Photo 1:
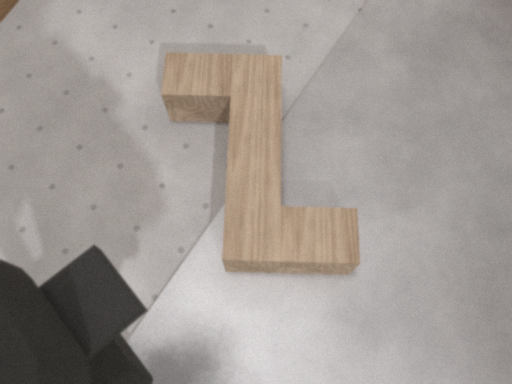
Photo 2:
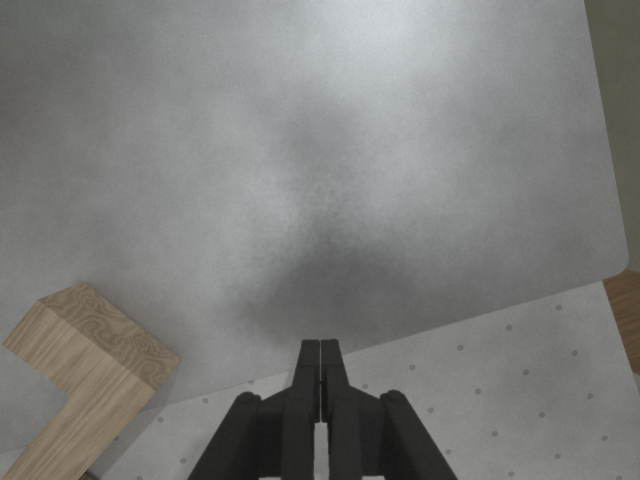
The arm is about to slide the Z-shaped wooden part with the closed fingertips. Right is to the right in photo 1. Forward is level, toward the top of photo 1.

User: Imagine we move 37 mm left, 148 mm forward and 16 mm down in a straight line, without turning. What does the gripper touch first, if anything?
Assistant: Nothing
